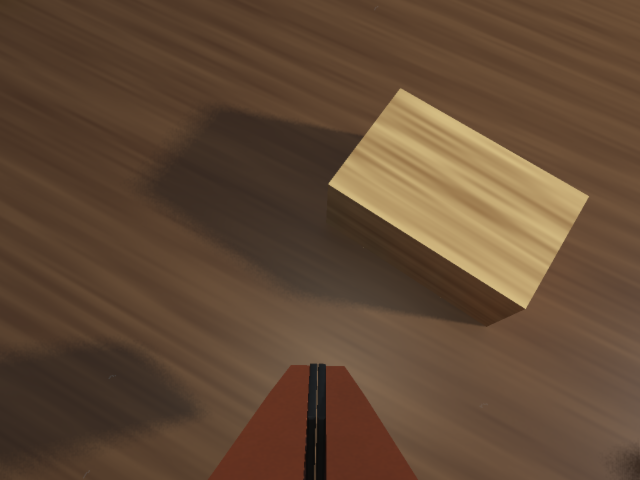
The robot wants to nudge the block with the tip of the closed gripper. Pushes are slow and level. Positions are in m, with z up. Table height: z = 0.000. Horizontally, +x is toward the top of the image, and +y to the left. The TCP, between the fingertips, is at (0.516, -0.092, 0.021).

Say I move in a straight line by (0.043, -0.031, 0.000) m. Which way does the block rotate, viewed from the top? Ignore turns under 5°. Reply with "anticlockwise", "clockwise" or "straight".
straight

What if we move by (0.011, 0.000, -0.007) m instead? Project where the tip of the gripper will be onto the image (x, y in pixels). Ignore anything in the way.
(317, 352)

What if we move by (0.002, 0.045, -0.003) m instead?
(124, 388)
